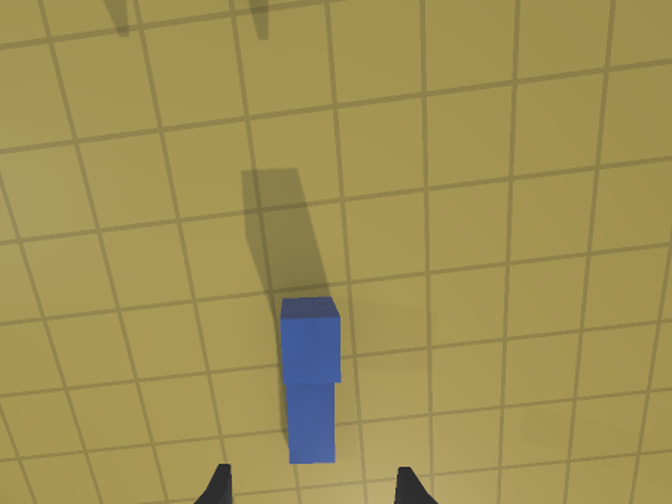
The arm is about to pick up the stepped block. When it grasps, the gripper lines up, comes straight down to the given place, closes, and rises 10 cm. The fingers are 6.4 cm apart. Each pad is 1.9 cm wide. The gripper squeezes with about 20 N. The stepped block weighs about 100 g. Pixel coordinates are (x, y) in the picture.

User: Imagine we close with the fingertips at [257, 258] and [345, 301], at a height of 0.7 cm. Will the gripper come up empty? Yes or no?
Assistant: Yes
